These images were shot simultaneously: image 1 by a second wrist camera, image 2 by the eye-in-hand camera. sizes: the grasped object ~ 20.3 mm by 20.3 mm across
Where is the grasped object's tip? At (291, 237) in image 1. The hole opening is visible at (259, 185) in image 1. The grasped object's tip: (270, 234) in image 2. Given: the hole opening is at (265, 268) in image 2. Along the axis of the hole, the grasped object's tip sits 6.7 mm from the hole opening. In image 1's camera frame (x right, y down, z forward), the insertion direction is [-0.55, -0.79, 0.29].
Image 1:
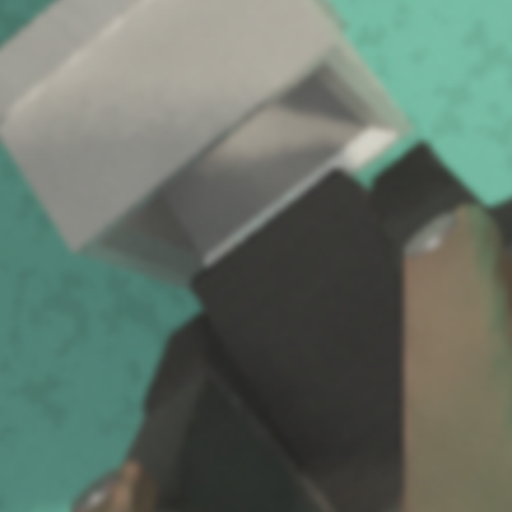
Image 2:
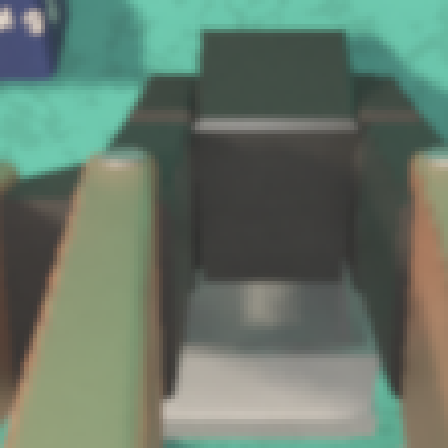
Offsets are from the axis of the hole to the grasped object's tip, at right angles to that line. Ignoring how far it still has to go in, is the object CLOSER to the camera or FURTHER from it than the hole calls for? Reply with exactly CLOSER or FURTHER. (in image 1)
FURTHER
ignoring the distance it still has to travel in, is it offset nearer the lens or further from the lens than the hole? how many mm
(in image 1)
further from the lens, 1.3 mm
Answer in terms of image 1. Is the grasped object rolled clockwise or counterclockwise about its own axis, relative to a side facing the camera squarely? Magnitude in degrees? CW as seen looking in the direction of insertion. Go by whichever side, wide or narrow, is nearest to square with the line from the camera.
Counterclockwise, 10°
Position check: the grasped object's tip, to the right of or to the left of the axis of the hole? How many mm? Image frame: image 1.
Left, 0.4 mm
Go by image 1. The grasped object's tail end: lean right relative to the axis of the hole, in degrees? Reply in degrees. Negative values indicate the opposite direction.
0
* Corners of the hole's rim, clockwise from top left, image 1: (119, 235), (314, 79), (380, 141), (213, 271)
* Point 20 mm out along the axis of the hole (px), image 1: (359, 329)
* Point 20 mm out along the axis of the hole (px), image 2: (267, 180)
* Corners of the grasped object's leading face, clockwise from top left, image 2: (210, 190), (327, 190), (334, 282), (207, 282)
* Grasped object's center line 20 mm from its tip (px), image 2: (273, 140)
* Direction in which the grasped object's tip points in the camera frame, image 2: [0.00, 0.74, 0.68]
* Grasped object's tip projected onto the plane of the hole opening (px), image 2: (269, 262)
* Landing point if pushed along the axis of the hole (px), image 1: (258, 190)
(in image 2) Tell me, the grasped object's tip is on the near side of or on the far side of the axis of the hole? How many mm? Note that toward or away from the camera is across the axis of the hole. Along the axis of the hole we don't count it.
Far side, 1.2 mm
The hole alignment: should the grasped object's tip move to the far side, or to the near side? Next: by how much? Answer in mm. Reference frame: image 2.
Near side, 1.2 mm
